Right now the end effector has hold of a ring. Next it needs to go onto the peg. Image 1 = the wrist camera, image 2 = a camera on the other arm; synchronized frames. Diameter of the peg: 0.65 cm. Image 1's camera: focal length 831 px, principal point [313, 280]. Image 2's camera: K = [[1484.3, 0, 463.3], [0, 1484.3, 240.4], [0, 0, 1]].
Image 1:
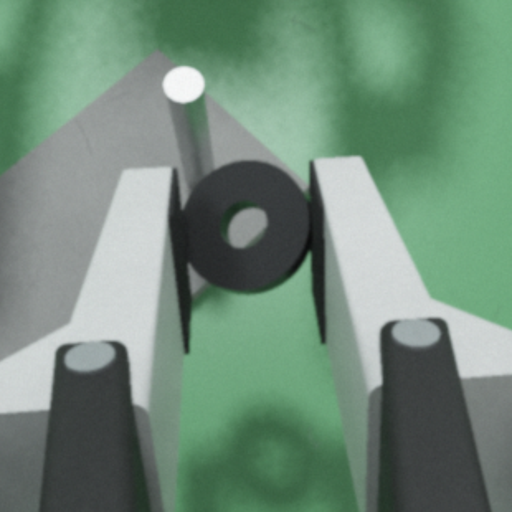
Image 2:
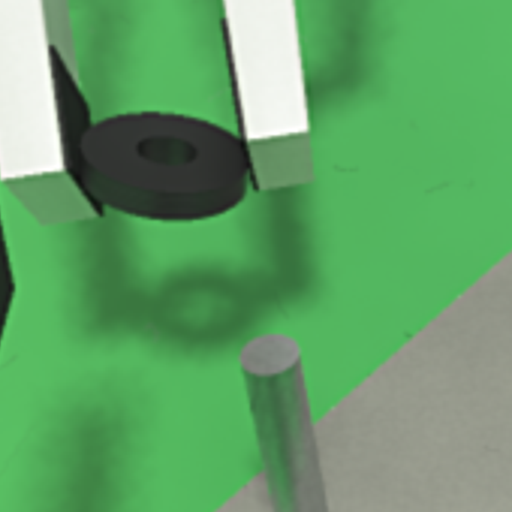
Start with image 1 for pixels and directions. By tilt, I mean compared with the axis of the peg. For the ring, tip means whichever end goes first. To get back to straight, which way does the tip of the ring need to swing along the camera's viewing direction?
Toward the camera

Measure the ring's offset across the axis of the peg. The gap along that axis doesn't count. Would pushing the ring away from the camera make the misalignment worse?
No

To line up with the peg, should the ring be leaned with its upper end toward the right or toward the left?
Its upper end should be leaned toward the right.

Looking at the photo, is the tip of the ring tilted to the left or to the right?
To the right.

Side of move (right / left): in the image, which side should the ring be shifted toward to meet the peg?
Left
